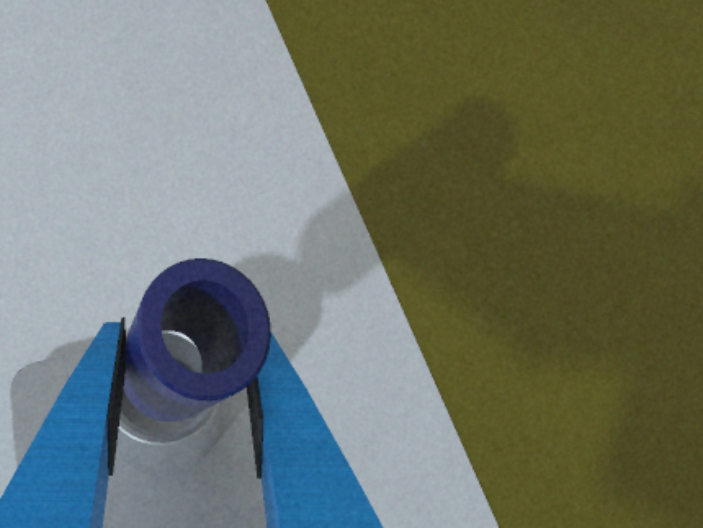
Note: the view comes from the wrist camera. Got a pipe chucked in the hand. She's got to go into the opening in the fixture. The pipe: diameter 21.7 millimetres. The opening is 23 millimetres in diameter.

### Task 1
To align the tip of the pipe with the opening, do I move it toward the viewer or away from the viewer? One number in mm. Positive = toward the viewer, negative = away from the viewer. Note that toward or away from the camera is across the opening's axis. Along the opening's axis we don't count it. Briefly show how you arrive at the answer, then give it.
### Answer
Tip at [169, 365], opening at [161, 377]
Gap along the axis ≈ 16.1 mm
Pushed straight in, it lands at [170, 394]
Its miss has a component of 17.7 px toward the viewer
Scale that way ≈ 4.43 px/mm
Offset = 17.7 / 4.43 = 4.0 mm
Answer: -4.0

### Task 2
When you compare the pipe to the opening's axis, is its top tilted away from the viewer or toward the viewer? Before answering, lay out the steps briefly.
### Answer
Tip at [169, 365]
30 mm back along its center line: [190, 342]
If it were straight, that would be at [167, 297]
The difference has a component of 42.4 px toward the viewer
At about 5.3 px/mm, that's 42.4 / 5.3 = 8.0 mm
Its top leans asin(8.0 / 30) = 15° that way, so its tip points away from the viewer
Answer: Toward

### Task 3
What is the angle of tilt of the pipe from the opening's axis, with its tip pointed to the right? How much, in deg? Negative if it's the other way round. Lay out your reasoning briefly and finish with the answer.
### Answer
Tip at [169, 365]
30 mm back along its center line: [190, 342]
If it were straight, that would be at [167, 297]
The difference has a component of 20.7 px to the right
At about 5.54 px/mm, that's 20.7 / 5.54 = 3.7 mm
Its top leans asin(3.7 / 30) = 7° that way, so its tip points to the left
Answer: -7

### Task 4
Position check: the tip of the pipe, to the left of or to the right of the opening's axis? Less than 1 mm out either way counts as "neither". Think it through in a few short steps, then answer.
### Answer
Tip at [169, 365], opening at [161, 377]
Gap along the axis ≈ 16.1 mm
Pushed straight in, it lands at [170, 394]
Its miss has a component of 8.2 px to the right
Scale that way ≈ 4.34 px/mm
Offset = 8.2 / 4.34 = 1.9 mm
Answer: Right
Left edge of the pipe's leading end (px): [118, 367]
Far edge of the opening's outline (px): [159, 329]
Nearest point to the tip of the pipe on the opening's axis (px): [159, 347]
